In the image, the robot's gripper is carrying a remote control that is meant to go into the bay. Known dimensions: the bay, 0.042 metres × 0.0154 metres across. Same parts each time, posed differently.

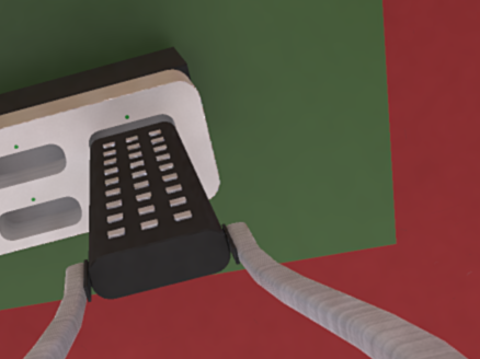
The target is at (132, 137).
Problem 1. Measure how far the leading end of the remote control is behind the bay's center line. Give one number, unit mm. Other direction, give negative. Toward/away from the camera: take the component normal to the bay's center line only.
0.0
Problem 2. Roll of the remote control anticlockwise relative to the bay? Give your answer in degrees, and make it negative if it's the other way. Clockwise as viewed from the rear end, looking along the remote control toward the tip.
0
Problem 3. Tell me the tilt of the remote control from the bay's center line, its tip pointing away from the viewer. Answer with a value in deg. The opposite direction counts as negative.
0
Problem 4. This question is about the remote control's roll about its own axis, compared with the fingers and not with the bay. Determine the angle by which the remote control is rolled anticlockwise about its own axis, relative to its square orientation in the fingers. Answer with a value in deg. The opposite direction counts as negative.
0
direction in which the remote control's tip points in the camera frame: [-0.02, -0.29, 0.96]
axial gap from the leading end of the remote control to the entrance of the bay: 11.5 mm

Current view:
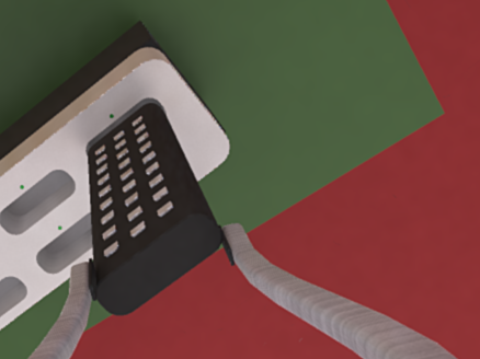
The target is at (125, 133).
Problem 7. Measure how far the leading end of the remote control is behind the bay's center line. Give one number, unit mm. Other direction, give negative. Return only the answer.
0.5
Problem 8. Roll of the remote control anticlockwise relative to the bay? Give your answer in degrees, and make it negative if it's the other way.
0
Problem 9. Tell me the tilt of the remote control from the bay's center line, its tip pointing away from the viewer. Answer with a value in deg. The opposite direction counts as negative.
0
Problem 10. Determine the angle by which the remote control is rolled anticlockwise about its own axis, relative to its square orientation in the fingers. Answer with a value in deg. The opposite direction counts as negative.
24
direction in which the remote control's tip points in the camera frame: [-0.05, -0.32, 0.95]
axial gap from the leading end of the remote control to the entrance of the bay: 5.0 mm

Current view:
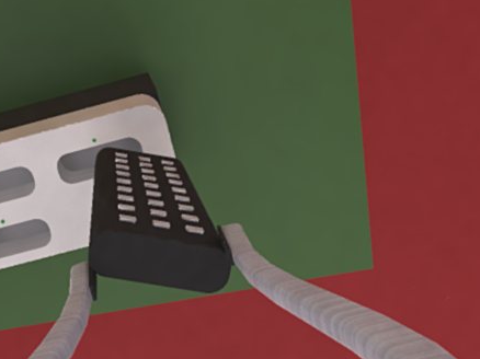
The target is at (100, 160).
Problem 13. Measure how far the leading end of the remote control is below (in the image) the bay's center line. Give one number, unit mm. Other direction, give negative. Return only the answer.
-0.6
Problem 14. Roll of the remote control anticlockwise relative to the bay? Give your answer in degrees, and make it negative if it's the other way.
-25
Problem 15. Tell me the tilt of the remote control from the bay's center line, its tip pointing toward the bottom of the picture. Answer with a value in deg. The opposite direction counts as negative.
3
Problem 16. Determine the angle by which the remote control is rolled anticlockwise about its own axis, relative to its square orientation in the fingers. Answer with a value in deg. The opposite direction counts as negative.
-25
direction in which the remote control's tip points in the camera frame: [0.00, -0.20, 0.98]
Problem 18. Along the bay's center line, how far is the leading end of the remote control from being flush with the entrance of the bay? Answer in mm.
Hard to tell from nearly end-on: probably 9 to 43 mm. A side view would settle it.

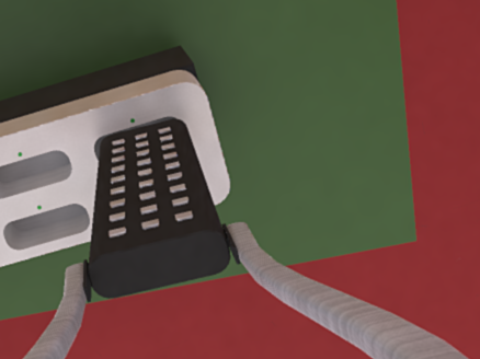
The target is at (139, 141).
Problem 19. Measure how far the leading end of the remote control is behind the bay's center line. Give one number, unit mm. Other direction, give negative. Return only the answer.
-0.3
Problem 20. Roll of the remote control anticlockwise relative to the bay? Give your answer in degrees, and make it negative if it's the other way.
-2
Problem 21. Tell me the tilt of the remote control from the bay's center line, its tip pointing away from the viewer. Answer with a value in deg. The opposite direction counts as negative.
0
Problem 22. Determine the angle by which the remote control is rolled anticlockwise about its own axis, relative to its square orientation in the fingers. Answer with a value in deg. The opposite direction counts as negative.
0
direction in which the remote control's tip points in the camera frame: [0.02, -0.30, 0.95]
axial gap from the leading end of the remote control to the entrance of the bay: 2.1 mm

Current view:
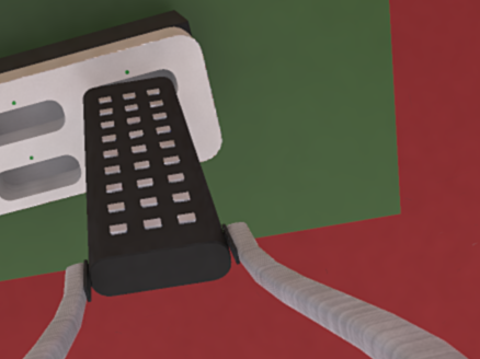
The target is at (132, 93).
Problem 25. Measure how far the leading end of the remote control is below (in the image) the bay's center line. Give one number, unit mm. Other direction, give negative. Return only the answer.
-1.5
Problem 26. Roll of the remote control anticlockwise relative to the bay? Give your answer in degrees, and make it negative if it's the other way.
-6
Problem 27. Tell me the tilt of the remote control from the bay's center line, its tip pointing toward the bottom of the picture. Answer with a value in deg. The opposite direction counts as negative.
-11
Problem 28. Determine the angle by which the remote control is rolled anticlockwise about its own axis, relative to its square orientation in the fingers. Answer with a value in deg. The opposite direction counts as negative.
-6
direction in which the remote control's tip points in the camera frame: [-0.05, -0.47, 0.88]
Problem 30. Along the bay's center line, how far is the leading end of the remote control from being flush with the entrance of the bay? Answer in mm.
Hard to tell from nearly end-on: probably 7 to 41 mm. A side view would settle it.

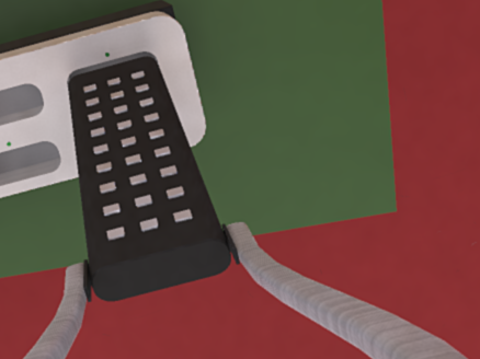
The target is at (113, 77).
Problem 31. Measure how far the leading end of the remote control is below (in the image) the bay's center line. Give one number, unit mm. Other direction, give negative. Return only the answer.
-0.1
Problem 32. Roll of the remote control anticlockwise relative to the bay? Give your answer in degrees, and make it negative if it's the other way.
0
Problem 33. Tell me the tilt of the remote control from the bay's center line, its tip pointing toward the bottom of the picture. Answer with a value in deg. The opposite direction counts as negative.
-17
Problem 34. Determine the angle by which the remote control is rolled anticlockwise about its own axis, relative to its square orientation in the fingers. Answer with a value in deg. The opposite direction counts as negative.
0
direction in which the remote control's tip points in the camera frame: [-0.10, -0.53, 0.84]
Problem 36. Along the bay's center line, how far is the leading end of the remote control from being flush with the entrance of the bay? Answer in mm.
Hard to tell from nearly end-on: probably 2 to 34 mm. A side view would settle it.

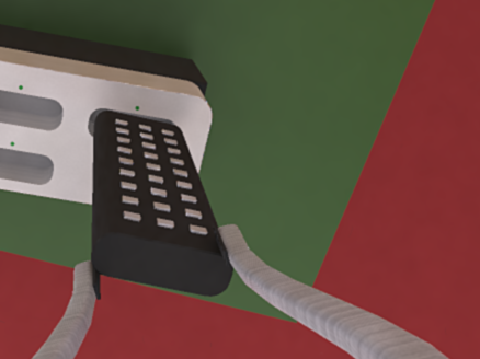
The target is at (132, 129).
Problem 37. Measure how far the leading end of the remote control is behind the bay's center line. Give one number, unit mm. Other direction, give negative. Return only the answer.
-1.0
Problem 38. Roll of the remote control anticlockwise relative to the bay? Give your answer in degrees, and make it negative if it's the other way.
-3
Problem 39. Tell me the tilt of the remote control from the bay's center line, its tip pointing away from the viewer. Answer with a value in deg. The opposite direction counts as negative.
-1
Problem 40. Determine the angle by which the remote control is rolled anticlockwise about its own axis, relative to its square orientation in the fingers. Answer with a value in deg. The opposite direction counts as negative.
-28
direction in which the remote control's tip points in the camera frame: [-0.01, -0.34, 0.94]
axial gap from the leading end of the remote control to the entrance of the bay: 8.5 mm
